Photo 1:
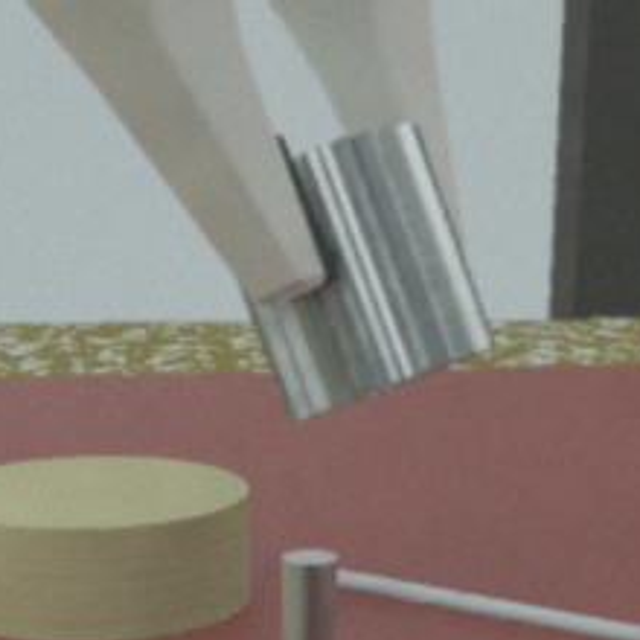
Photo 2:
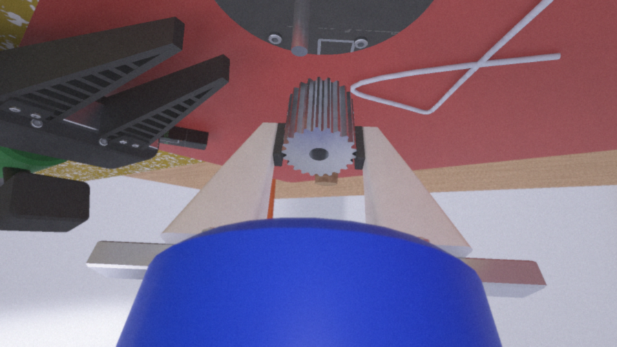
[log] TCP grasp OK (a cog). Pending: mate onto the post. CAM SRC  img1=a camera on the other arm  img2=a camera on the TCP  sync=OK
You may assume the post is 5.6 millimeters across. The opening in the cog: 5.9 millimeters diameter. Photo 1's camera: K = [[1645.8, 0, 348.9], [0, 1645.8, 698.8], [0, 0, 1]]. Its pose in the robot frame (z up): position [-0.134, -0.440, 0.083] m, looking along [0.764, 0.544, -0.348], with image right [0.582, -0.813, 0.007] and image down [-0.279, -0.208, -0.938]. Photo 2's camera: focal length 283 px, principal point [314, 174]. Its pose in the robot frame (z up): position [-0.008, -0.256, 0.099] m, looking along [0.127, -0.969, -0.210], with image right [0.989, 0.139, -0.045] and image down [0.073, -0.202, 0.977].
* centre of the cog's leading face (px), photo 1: [393, 385]
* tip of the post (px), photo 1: [309, 557]
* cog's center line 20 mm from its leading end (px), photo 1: [322, 195]
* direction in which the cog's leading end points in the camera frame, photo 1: [0.36, 0.93, 0.13]
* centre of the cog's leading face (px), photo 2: [320, 104]
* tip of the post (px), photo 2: [299, 51]
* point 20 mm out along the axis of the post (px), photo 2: [296, 105]
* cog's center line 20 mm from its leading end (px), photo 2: [319, 147]
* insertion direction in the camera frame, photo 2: [0.04, -0.98, 0.21]
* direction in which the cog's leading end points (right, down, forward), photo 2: [0.03, -0.80, 0.59]
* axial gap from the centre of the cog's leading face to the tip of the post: 0.017 m
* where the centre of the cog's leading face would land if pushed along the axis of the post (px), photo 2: [322, 61]
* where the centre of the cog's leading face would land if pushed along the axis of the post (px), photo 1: [390, 545]

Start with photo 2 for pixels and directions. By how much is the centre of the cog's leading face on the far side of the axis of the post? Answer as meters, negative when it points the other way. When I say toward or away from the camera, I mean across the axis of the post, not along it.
0.005

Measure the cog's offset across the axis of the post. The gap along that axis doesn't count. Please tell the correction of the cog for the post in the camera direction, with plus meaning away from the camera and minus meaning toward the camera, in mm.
-5 mm

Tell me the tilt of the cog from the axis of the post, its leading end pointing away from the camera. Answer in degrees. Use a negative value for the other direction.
24

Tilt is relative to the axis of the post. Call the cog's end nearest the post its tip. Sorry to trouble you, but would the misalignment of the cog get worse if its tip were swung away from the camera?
Yes
